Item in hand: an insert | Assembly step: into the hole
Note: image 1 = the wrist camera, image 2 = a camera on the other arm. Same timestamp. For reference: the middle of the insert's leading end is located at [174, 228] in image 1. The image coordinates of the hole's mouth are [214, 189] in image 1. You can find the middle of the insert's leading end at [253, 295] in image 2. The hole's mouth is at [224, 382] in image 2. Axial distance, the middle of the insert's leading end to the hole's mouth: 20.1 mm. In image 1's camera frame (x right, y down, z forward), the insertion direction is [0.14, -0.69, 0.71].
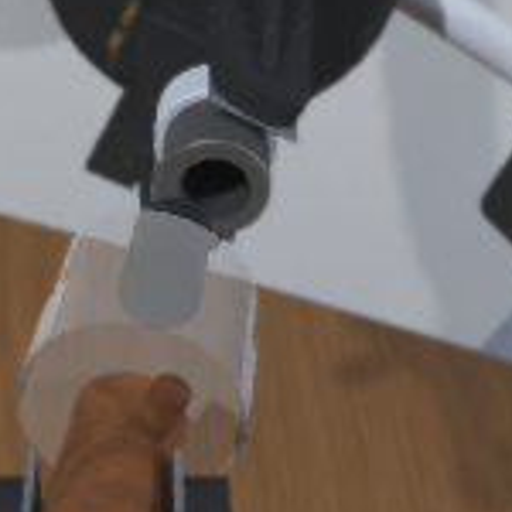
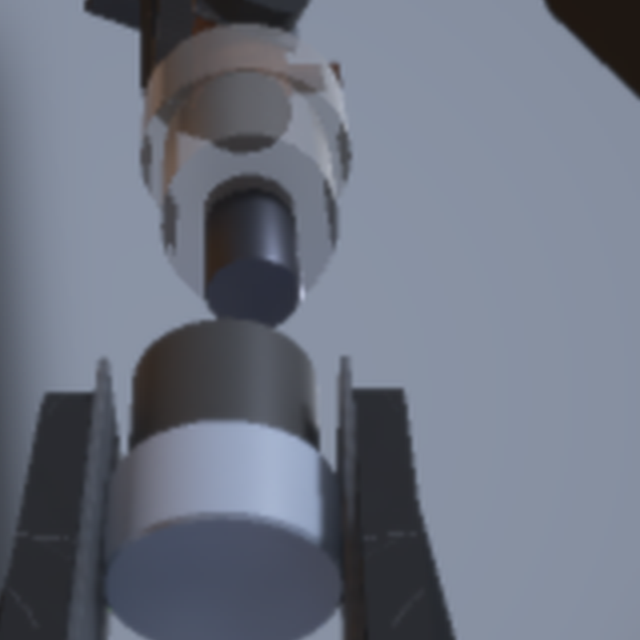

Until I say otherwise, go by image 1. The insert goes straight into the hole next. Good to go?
Not yet. Tilt the insert's rear end 4 deg right, pivoting on its tip. Move the insert 6 mm right and 6 mm away from the camera. Then guide it straight in.

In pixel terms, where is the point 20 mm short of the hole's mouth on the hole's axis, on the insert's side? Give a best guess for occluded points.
[212, 264]

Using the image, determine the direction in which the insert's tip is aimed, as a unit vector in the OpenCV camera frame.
[0.21, -0.67, 0.71]

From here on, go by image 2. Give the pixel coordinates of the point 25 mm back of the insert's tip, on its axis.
[246, 169]

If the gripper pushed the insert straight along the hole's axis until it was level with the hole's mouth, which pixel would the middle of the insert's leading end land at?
[256, 434]

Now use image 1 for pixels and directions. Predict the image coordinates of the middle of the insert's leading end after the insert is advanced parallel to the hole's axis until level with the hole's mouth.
[180, 156]

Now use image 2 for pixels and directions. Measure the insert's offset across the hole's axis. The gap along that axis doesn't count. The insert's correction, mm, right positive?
-3 mm

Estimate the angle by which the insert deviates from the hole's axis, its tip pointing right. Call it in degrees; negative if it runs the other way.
1

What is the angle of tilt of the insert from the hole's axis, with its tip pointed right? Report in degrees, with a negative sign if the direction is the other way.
1
